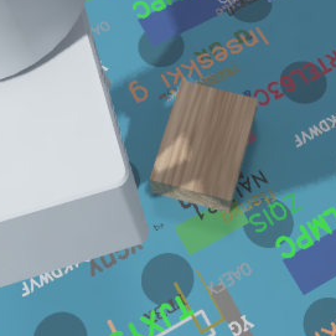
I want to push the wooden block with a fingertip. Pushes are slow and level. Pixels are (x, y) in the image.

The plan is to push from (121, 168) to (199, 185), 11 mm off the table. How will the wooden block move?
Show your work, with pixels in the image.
In the image, it goes mostly right.
The center of mass is at (205, 146).
The push's line passes below the center of mass.
Pushing right, below the center of mass, turns it counterclockwise.
Answer: It slides, and turns counterclockwise by about 45° (seen from above).
